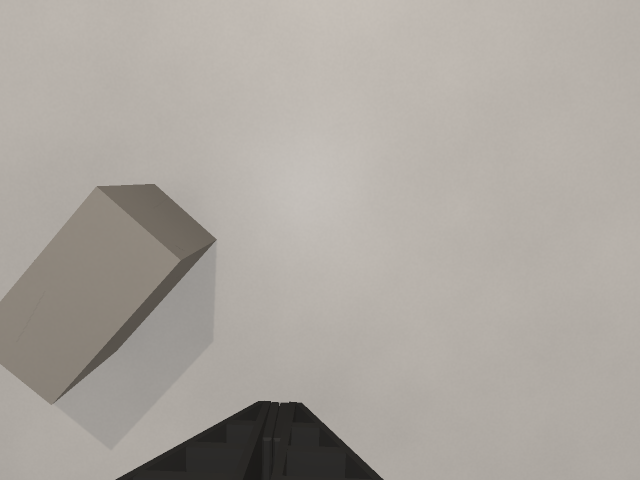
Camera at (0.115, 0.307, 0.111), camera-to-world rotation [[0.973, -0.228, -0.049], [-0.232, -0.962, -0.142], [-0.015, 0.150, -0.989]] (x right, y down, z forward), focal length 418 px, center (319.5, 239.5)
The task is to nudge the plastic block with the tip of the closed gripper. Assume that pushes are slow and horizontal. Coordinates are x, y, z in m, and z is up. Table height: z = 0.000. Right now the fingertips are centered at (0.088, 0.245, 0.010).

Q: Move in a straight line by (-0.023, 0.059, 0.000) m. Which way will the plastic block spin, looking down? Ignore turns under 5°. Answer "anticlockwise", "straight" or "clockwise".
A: anticlockwise
